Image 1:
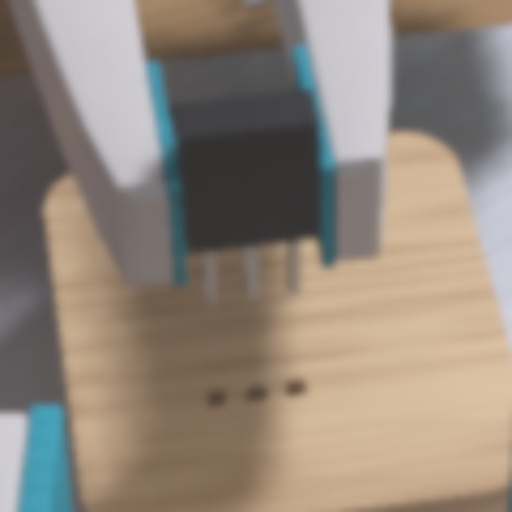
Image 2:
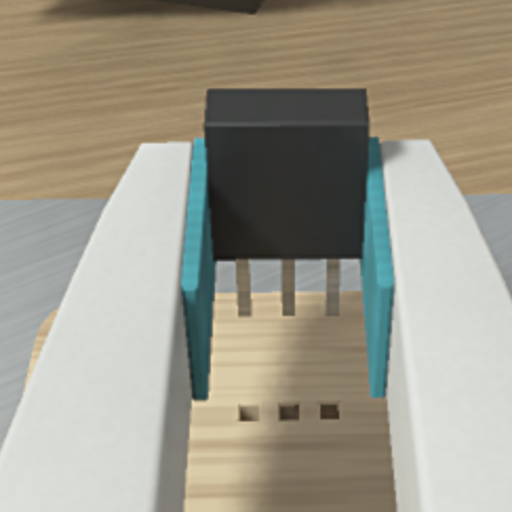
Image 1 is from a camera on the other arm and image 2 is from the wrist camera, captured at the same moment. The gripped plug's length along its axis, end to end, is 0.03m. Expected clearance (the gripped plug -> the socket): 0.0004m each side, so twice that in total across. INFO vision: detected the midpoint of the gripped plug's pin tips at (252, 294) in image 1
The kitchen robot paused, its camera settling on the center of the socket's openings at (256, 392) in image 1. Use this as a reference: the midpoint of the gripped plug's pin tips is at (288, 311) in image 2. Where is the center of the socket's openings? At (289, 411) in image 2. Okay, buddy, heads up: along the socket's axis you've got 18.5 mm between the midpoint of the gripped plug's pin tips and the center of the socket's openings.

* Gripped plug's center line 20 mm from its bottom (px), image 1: (248, 177)
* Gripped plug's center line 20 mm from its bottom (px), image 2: (287, 181)
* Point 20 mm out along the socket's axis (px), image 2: (288, 303)
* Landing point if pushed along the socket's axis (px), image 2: (289, 410)
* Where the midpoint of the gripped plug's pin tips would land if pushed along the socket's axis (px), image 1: (256, 392)

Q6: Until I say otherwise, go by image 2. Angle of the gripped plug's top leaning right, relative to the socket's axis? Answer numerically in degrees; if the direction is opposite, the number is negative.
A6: 0
